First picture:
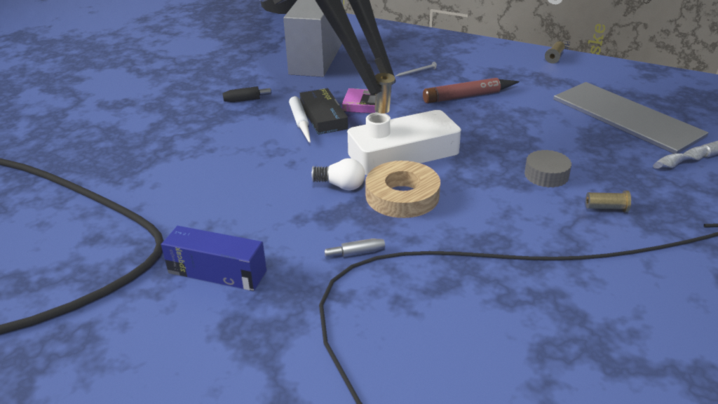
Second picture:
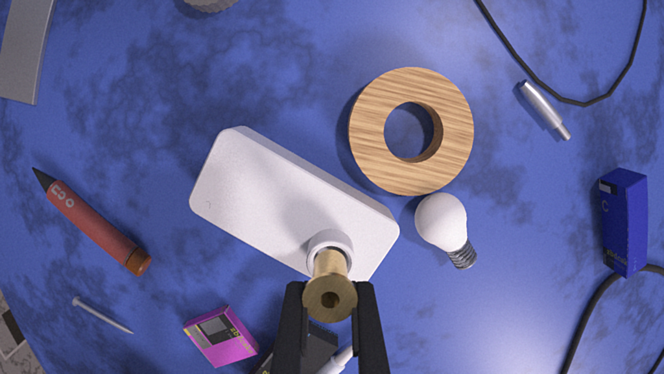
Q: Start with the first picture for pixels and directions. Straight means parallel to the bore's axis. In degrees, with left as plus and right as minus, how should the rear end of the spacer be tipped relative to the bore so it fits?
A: +4°
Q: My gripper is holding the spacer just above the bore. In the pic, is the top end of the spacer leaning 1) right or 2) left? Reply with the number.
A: 1
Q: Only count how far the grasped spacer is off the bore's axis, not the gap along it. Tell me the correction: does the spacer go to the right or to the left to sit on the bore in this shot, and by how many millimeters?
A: To the left, 2.8 millimeters
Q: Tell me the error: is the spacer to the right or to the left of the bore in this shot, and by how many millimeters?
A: To the right, 2.8 millimeters
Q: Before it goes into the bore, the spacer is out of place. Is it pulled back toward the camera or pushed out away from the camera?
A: Pulled back
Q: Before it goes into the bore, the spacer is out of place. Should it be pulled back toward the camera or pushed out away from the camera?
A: Pushed out
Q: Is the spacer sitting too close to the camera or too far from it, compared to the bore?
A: Too close
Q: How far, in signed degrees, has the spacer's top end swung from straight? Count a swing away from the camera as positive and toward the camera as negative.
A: -3°
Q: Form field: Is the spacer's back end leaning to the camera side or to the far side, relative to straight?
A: The back end leans 3° to the camera side.
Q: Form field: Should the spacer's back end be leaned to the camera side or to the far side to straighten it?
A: The back end should be leaned 3° to the far side.
